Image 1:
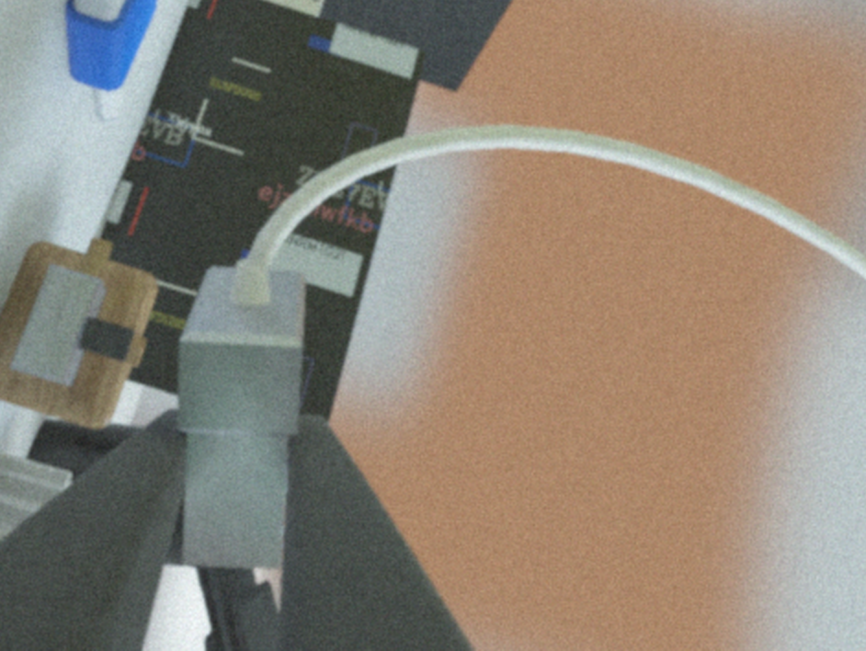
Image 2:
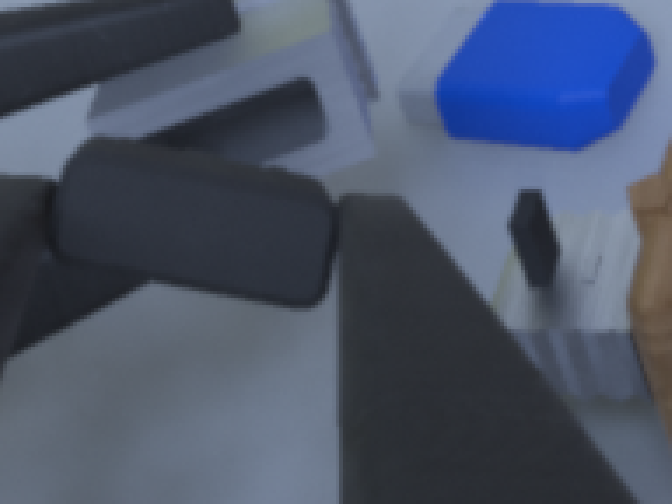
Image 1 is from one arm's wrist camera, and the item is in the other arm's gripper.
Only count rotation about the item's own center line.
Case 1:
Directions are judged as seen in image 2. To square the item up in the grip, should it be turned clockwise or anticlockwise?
anticlockwise

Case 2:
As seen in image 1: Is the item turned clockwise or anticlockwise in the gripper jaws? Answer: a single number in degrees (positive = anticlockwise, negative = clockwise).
7.7

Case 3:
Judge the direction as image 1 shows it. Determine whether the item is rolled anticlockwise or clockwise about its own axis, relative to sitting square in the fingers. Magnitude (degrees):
anticlockwise, 7.7 deg
